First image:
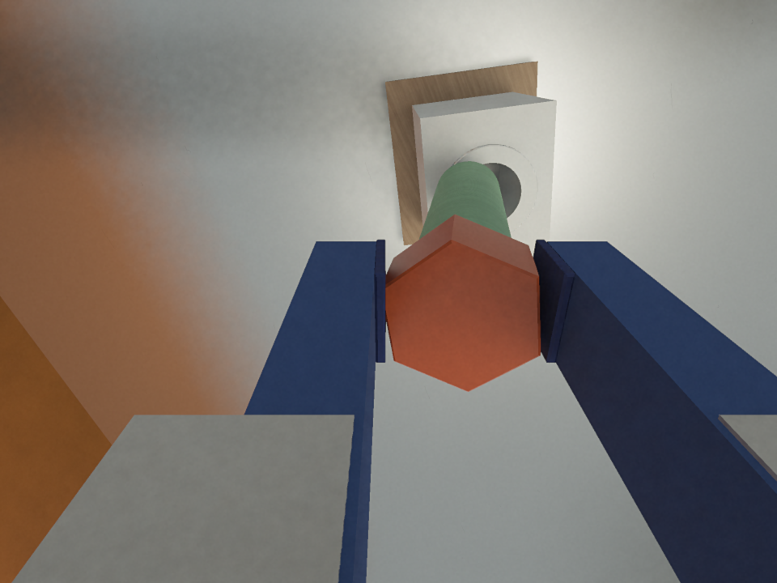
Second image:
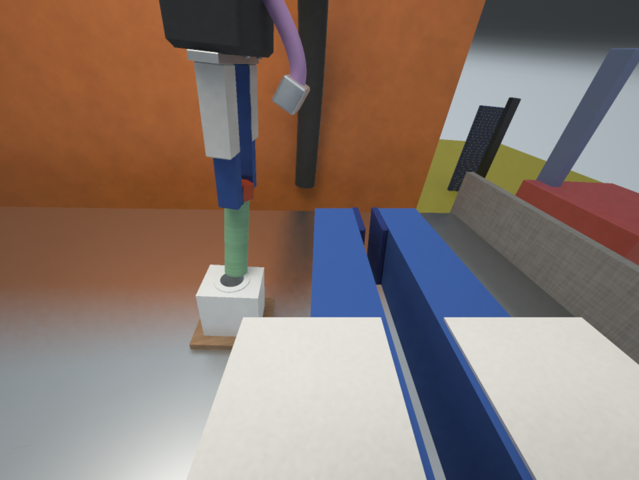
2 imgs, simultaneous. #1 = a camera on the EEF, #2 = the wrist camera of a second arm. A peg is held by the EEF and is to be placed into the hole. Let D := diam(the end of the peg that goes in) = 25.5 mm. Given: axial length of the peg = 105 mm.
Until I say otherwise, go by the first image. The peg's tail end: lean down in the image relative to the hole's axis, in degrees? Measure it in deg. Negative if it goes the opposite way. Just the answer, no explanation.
-1
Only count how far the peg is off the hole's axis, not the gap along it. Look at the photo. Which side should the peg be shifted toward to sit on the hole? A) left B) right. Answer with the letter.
B
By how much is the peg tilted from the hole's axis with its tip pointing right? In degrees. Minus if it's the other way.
10
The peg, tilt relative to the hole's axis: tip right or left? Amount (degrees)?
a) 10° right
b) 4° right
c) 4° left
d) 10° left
a
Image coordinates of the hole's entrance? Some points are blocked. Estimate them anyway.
(489, 195)
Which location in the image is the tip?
(467, 193)
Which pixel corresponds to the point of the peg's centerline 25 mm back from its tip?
(466, 210)
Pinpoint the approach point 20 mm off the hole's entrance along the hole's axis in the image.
(500, 208)
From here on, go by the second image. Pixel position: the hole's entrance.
(232, 278)
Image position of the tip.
(236, 271)
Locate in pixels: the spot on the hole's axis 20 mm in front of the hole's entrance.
(230, 265)
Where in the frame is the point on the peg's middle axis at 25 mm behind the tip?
(236, 252)
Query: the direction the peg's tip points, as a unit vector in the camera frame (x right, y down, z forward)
[-0.13, 0.91, 0.40]
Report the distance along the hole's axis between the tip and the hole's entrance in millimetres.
3.7 mm
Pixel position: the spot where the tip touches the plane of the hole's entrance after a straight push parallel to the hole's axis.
(236, 273)
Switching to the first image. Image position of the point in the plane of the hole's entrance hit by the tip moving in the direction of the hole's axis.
(465, 191)
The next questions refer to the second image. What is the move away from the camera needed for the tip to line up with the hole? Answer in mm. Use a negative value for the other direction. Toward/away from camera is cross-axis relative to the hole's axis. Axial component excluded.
-8.6
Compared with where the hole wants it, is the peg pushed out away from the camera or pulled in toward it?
Pushed out
